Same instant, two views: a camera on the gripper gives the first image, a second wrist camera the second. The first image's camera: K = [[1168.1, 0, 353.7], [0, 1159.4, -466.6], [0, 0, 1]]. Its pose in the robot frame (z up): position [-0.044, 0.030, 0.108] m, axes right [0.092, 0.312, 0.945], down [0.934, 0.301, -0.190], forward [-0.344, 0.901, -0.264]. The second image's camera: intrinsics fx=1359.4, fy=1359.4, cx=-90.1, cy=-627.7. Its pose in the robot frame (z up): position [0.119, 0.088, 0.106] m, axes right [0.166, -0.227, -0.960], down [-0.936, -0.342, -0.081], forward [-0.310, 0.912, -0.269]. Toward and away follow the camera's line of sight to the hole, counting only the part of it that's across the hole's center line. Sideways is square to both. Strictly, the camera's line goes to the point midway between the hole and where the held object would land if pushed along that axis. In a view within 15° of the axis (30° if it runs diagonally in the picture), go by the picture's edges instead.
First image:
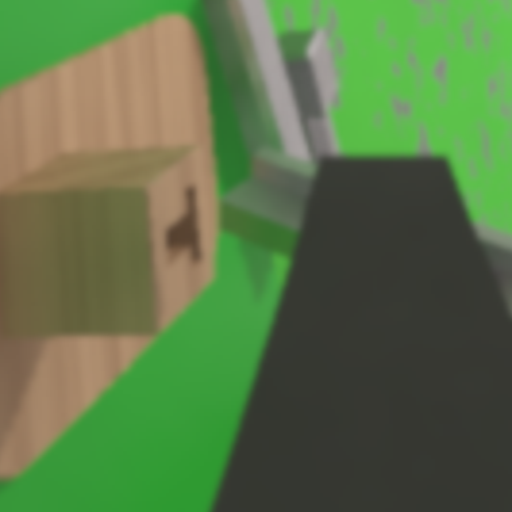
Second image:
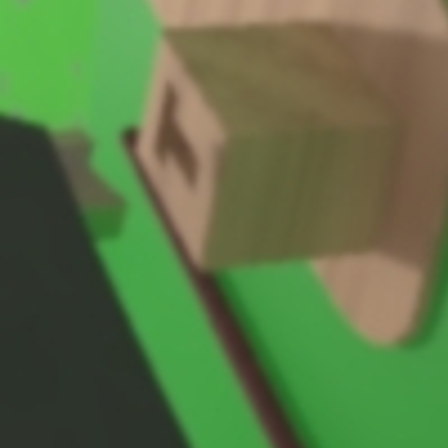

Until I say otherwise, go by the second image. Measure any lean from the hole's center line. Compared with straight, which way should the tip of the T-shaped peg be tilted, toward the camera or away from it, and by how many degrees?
Toward the camera, 20.8°

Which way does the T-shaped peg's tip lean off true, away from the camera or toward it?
Away

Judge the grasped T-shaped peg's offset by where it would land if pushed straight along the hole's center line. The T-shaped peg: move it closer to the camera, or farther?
Closer

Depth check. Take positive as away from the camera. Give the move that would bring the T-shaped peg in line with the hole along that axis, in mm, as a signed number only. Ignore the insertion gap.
-3

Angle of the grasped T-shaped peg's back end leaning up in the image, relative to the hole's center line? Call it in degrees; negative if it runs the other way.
-1.8

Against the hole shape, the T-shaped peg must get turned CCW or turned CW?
CW

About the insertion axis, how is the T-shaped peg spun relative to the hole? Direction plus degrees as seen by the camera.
CCW 8.2°

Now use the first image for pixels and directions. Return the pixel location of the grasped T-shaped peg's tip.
[239, 196]

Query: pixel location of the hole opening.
[182, 234]

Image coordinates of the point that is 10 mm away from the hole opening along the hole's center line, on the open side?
[250, 232]

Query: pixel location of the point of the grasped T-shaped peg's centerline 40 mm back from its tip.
[507, 300]

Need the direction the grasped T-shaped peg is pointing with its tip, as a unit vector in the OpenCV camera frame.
[-0.83, 0.01, 0.56]

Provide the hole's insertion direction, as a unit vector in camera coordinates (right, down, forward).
[-0.95, 0.19, 0.26]

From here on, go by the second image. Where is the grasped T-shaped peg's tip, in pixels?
[100, 192]

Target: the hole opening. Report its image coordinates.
[178, 145]

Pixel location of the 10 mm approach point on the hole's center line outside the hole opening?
[99, 151]

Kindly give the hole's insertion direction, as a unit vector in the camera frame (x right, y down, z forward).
[0.96, 0.08, 0.27]

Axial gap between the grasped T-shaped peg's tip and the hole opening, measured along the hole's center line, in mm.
9 mm

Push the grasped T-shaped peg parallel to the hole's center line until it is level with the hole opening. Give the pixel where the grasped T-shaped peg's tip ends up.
[174, 186]

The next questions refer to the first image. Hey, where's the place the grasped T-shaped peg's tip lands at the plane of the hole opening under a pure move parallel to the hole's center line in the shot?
[176, 198]

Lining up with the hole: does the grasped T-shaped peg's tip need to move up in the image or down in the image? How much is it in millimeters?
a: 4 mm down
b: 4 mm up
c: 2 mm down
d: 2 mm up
a
